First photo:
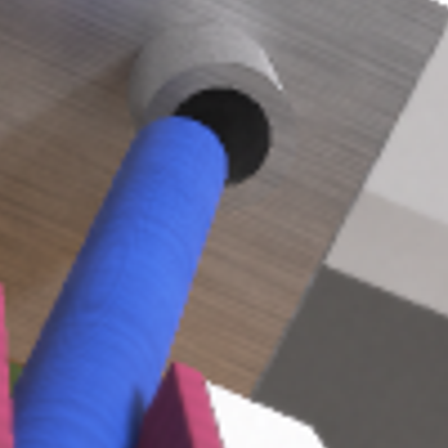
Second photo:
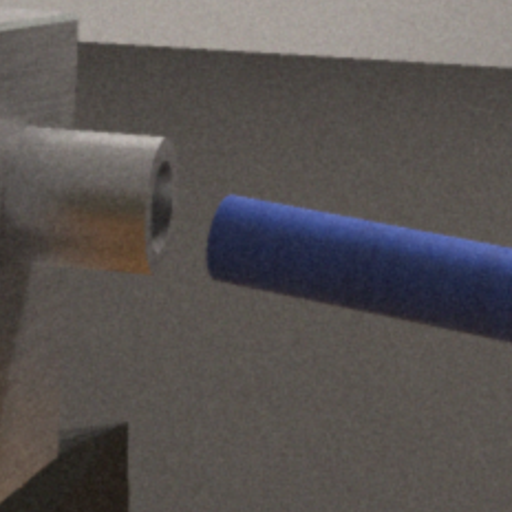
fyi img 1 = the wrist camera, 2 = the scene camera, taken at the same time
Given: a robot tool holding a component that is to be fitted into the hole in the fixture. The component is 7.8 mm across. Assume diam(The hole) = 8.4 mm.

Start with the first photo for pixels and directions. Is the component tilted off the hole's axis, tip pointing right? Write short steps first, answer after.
Tip at (176, 165)
50 mm back along its center line: (77, 412)
If it were straight, that would be at (256, 429)
The difference has a component of 164.3 px left
At about 17.52 px/mm, that's 164.3 / 17.52 = 9.4 mm
Its rear end leans asin(9.4 / 50) = 11° that way, so its tip points right
Answer: yes
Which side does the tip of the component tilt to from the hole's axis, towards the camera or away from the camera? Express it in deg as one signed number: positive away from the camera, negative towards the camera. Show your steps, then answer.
Tip at (176, 165)
50 mm back along its center line: (77, 412)
If it were straight, that would be at (256, 429)
The difference has a component of 64.1 px towards the camera
At about 16.38 px/mm, that's 64.1 / 16.38 = 3.9 mm
Its rear end leans asin(3.9 / 50) = 4° that way, so its tip points away from the camera
Answer: 4
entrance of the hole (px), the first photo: (218, 137)
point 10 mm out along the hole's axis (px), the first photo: (232, 176)
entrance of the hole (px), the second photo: (161, 206)
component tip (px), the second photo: (224, 238)
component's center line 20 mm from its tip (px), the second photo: (439, 281)
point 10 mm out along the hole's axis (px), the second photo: (270, 215)
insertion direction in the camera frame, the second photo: [-0.96, -0.08, 0.26]
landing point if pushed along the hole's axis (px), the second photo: (151, 231)
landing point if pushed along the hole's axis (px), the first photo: (168, 140)
